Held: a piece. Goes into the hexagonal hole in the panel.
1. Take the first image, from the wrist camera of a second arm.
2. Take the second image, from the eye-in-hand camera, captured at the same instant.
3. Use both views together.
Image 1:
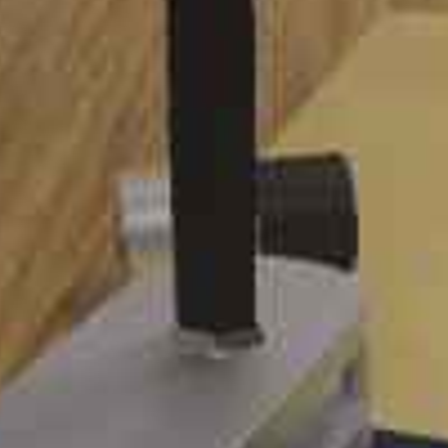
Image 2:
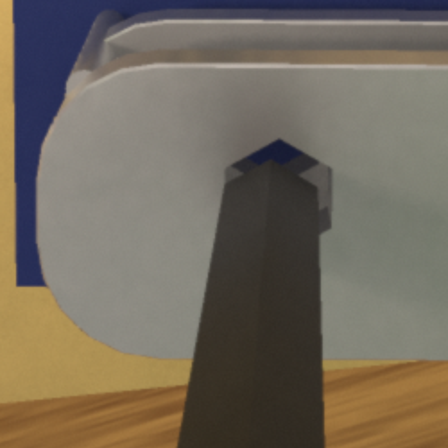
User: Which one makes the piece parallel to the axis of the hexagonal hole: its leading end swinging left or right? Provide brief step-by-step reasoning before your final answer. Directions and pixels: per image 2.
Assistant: Leading end at (270, 211)
30 mm back along its center line: (260, 357)
If it were straight, that would be at (283, 359)
The difference has a component of 22.5 px left
At about 10.12 px/mm, that's 22.5 / 10.12 = 2.2 mm
Its rear end leans asin(2.2 / 30) = 4° that way, so its leading end points right
=> Left
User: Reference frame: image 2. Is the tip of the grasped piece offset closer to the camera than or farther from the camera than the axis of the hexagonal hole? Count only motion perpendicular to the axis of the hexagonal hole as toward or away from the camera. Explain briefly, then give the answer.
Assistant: Image 2: leading end at (270, 211), hexagonal hole at (278, 198)
Image 1: leading end at (214, 319), hexagonal hole at (217, 335)
Let g be the gap along the axis, d the offset away from image 2's camera, and s the offset to the right in image 2
s ≈ -1.2 mm
In image 2 it looks 1.5 mm out along the axis: 0.44 g + 0.9 d + 0.01 s = 1.5
In image 1 it looks 2.5 mm out along the axis: 0.91 g + 0.15 d - 0.39 s = 2.5
Solving: g = 2.1 mm, d = 0.6 mm
=> Farther
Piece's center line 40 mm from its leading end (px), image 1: (209, 53)
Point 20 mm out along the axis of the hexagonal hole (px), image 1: (209, 211)
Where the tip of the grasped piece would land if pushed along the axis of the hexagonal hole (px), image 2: (270, 203)
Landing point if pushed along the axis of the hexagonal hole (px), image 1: (215, 331)
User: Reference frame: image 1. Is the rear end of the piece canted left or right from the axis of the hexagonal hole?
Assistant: Right
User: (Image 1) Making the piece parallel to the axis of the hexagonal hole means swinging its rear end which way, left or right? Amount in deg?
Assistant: Left, 2 deg
